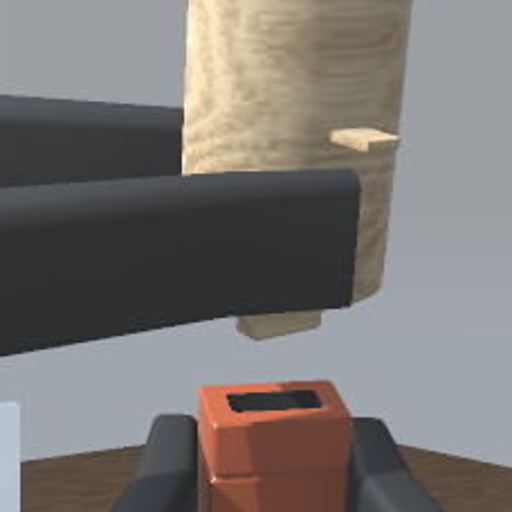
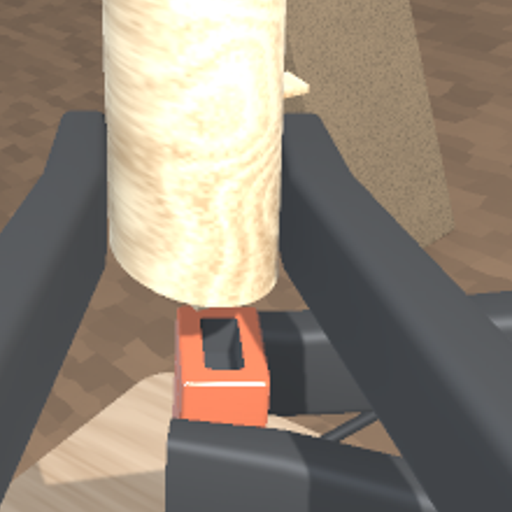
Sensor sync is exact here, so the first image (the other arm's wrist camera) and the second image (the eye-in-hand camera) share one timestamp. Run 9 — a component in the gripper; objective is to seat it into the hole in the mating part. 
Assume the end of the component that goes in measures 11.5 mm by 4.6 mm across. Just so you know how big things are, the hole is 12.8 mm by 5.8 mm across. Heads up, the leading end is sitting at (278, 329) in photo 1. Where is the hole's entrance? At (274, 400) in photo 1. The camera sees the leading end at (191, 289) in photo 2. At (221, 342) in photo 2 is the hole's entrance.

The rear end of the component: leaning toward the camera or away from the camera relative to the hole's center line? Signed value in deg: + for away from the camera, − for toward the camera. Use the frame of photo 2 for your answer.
1
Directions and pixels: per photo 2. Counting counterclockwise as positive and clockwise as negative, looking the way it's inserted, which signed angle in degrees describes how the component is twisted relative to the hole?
26°
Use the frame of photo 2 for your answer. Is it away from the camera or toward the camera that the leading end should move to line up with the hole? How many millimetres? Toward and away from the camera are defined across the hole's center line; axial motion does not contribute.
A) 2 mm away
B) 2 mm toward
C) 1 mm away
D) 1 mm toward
D
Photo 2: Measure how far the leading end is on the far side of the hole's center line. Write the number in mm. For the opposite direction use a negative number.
1
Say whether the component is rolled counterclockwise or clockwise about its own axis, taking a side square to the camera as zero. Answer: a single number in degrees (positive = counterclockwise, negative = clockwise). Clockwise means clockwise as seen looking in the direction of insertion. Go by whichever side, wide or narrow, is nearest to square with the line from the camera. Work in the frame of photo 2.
29
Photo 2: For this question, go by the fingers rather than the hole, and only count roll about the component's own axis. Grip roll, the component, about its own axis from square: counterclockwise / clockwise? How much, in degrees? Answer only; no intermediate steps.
counterclockwise, 26°
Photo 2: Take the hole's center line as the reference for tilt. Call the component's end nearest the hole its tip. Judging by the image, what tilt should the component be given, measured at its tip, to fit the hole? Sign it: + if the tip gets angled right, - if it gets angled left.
-2°
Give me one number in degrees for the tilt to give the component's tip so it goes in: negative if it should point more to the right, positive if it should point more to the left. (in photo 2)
+2°
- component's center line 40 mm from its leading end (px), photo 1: (300, 28)
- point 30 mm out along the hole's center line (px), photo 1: (285, 188)
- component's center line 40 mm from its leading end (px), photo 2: (191, 30)
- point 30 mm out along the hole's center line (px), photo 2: (232, 162)
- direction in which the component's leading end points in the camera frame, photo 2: [0.01, 0.91, 0.42]
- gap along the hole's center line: 9 mm
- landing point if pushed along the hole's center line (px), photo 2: (189, 338)
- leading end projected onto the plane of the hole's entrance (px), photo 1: (275, 385)
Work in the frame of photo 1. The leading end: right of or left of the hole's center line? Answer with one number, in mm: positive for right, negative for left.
0
